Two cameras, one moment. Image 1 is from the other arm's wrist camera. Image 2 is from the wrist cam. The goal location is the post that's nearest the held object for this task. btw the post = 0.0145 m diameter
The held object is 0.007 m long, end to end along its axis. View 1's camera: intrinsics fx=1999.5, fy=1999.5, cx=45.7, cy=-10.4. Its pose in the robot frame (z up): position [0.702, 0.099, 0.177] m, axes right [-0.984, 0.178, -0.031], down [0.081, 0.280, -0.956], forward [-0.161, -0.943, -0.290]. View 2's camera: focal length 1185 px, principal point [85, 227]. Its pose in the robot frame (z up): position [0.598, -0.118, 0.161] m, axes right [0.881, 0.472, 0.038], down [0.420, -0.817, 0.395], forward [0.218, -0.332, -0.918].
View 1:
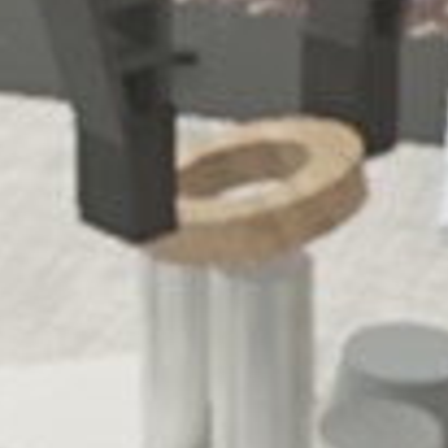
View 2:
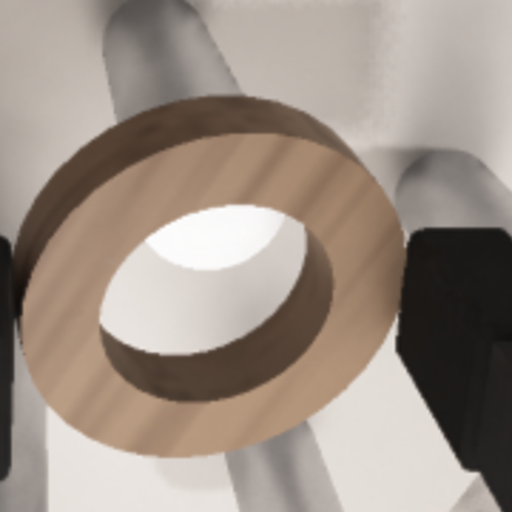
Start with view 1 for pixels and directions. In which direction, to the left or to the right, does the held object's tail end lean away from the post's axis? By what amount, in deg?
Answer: left, 13°
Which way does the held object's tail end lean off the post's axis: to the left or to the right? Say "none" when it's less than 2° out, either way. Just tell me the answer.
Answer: left
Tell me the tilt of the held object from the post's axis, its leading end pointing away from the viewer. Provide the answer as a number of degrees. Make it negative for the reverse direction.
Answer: -1
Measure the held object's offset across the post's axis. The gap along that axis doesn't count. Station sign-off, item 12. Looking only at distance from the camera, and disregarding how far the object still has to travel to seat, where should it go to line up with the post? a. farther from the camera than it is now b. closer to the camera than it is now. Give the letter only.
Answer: b
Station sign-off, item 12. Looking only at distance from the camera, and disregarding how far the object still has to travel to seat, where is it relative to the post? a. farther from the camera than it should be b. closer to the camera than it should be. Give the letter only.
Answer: a
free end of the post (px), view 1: [263, 261]
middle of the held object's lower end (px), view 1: [251, 213]
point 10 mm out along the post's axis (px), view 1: [263, 194]
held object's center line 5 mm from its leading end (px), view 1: [243, 181]
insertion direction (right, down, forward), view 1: [0.03, 0.96, 0.29]
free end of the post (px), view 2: [211, 198]
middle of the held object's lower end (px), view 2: [196, 263]
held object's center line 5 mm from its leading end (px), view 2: [211, 296]
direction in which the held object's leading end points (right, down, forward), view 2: [-0.19, -0.53, 0.82]
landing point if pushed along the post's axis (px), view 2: [189, 240]
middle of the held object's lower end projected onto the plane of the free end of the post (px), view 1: [251, 248]
